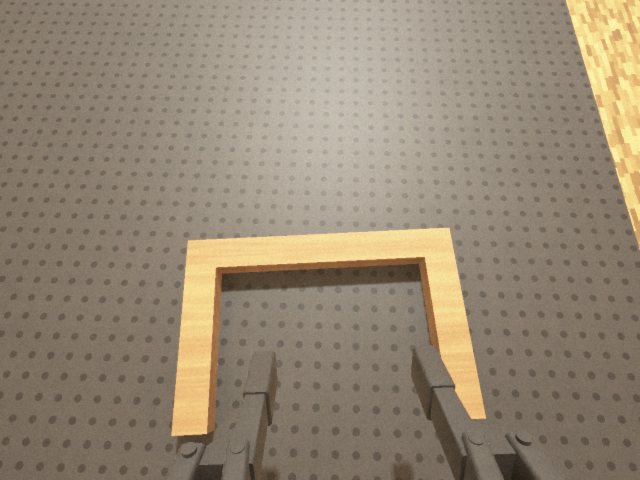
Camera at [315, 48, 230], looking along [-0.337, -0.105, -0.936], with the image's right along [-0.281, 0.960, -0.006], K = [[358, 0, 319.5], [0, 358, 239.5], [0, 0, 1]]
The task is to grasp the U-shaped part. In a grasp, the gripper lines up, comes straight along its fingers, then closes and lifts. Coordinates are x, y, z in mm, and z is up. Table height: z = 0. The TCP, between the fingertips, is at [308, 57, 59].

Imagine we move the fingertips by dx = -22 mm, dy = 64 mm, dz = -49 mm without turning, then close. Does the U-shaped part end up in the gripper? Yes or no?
Yes
